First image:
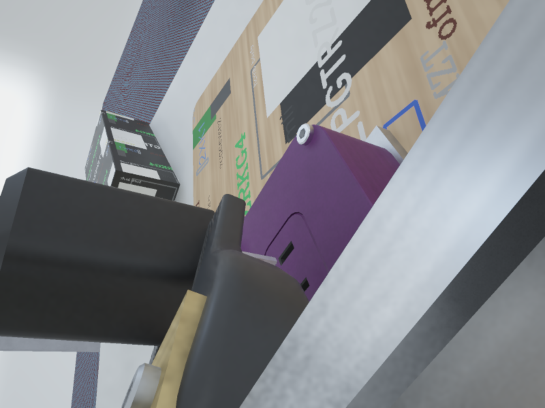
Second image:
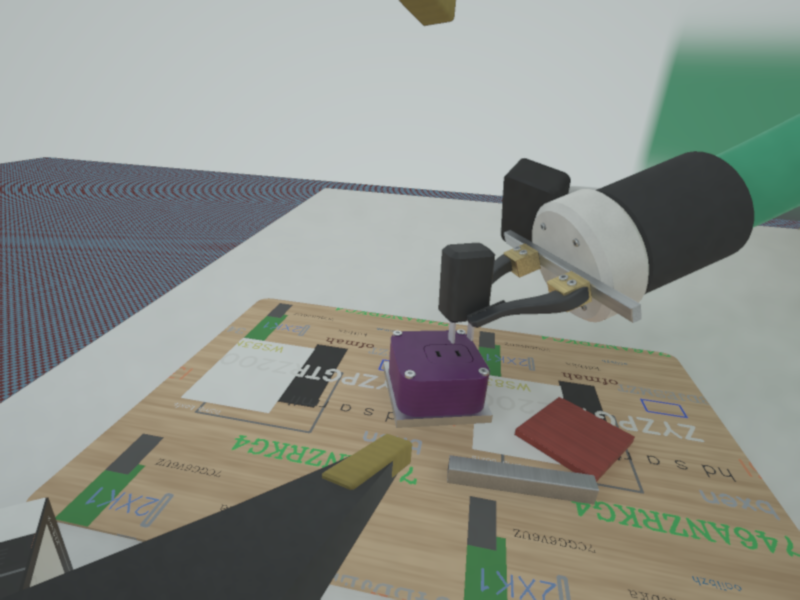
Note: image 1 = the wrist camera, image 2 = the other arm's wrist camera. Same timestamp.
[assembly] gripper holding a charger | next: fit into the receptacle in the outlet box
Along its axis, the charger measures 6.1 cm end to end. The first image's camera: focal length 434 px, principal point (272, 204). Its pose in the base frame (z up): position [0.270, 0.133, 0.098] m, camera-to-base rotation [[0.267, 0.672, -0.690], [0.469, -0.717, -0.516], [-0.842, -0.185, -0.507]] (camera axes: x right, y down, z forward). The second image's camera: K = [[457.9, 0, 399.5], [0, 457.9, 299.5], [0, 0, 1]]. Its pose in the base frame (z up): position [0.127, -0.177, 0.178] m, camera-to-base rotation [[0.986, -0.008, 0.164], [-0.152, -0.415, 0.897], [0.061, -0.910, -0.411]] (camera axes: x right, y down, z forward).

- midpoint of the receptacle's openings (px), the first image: (292, 271)
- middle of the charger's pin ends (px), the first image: (279, 286)
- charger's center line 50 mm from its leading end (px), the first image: (55, 252)
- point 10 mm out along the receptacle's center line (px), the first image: (260, 267)
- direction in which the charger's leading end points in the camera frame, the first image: [0.84, 0.22, 0.49]
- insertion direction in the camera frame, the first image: [0.84, 0.19, 0.51]
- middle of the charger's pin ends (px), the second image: (460, 340)
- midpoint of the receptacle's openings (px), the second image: (448, 353)
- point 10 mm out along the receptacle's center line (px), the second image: (449, 339)
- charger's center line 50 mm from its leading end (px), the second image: (467, 265)
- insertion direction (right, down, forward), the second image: [-0.06, 0.91, 0.41]
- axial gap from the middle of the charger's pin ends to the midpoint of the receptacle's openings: 8.1 mm
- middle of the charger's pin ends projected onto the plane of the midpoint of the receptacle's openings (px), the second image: (459, 351)
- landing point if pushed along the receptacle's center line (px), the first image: (306, 289)
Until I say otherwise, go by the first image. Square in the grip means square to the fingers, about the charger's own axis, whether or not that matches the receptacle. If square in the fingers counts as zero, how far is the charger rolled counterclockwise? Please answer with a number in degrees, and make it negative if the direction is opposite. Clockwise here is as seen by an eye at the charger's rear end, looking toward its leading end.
1
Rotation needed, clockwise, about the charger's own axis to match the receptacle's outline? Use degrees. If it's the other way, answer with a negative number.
8
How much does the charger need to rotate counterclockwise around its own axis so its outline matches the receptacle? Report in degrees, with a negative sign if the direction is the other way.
-8
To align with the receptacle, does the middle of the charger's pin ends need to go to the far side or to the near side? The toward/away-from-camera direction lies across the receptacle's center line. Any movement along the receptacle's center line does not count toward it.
far side
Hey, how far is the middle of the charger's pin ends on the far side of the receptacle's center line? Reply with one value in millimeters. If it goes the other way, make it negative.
-7.0
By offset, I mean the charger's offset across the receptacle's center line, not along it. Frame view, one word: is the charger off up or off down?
down
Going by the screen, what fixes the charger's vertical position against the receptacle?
Bring it higher
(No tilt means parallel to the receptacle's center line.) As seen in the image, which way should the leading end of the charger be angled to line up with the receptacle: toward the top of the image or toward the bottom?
top
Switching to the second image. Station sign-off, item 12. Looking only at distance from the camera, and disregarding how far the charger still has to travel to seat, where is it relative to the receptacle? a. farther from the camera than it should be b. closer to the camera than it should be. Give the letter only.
a
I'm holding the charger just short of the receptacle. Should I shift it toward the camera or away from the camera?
I should shift it toward the camera.
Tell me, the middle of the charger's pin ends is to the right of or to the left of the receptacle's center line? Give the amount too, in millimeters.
right, 6.7 mm
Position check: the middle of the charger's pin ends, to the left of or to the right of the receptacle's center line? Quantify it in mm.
right, 6.7 mm
